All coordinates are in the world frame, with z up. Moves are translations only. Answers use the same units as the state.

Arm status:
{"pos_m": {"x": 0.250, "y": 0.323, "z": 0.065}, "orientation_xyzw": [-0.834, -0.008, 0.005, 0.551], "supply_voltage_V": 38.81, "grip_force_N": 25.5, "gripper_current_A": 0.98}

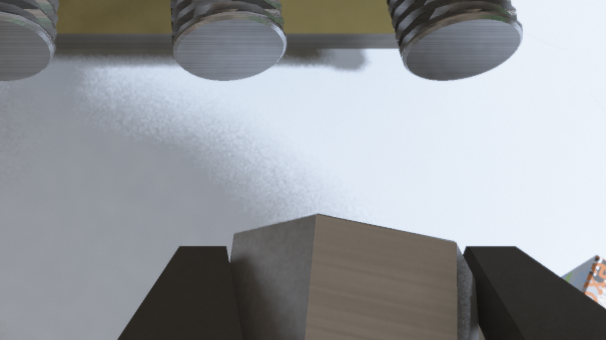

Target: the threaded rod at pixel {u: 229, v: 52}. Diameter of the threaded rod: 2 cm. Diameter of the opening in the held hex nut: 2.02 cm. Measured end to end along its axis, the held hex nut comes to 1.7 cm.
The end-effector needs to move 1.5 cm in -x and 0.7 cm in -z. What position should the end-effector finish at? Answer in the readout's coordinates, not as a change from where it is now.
{"x": 0.235, "y": 0.323, "z": 0.058}

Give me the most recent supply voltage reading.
38.81 V
